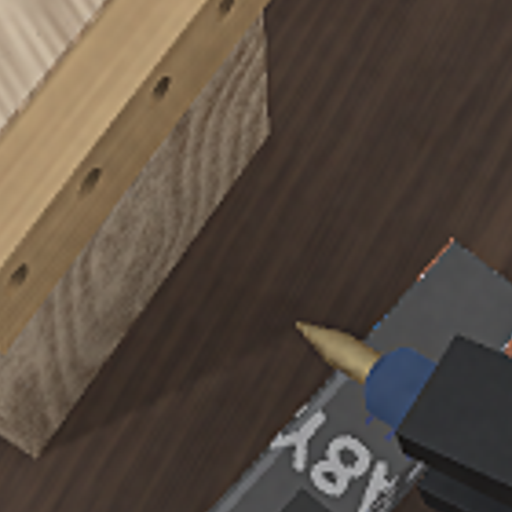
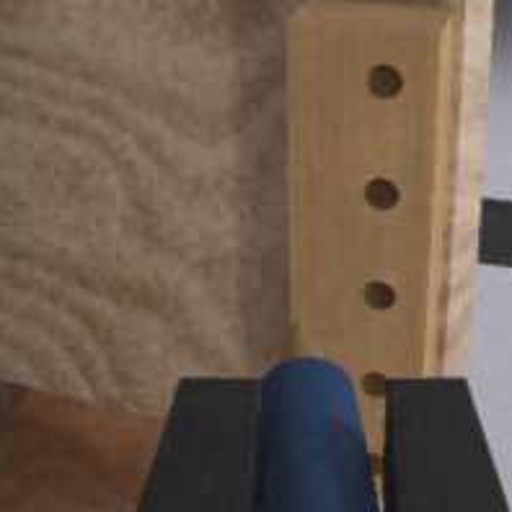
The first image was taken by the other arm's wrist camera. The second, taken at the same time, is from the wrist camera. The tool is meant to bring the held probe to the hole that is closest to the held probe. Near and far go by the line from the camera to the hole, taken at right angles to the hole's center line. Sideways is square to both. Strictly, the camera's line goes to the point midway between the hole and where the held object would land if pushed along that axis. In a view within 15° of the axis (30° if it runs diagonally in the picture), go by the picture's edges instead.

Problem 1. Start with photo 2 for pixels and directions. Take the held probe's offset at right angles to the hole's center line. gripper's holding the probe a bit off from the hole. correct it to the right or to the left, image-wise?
to the right
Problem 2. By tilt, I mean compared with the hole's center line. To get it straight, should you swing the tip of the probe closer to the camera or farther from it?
closer
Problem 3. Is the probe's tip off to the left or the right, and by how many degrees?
The left, 16°
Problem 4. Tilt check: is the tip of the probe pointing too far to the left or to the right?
left
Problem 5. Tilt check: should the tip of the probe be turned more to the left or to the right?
right
